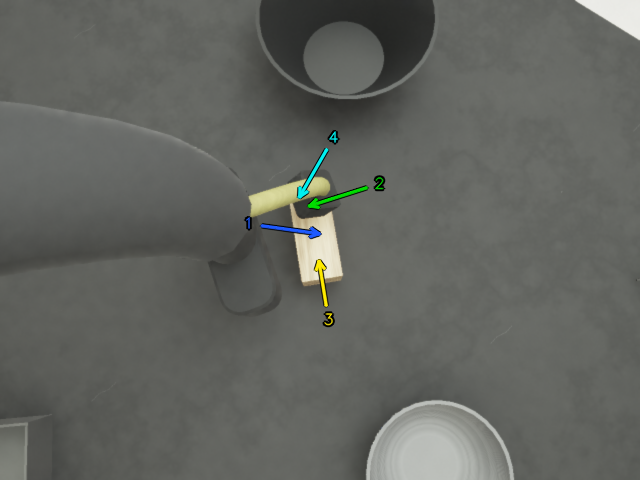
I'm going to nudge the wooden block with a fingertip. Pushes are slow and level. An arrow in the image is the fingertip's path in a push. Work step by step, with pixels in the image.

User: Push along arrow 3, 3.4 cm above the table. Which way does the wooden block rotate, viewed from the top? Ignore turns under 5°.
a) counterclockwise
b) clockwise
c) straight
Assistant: Center of mass: (314, 233)
Path: (326, 305) to (319, 261)
The line of the push goes through the center of mass.
That leaves almost no lever to turn it.
Answer: c
